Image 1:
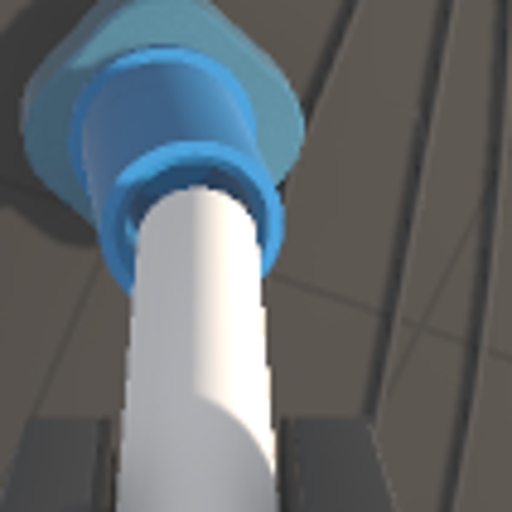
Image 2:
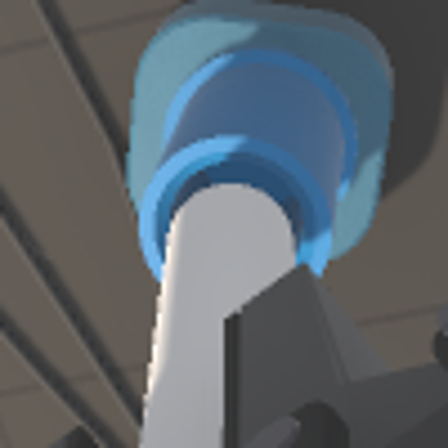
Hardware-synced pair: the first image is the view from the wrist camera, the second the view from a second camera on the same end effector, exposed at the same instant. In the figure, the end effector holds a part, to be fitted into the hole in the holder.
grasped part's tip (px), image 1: (197, 244)
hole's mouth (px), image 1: (191, 228)
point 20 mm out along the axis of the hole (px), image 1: (211, 288)
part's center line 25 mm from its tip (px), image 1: (197, 325)
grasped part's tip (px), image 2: (230, 244)
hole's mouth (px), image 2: (235, 230)
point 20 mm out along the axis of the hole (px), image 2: (218, 287)
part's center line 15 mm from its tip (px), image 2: (230, 280)
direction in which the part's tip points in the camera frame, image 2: [0.00, -0.37, 0.93]
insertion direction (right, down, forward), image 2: [0.11, -0.44, 0.89]
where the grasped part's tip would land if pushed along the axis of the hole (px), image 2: (234, 230)
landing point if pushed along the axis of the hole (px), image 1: (192, 228)
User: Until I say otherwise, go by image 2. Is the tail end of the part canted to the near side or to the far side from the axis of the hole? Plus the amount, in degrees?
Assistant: 6° to the near side
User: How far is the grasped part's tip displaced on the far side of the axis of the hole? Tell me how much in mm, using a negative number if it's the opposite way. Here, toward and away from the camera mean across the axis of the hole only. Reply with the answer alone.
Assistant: 0.0
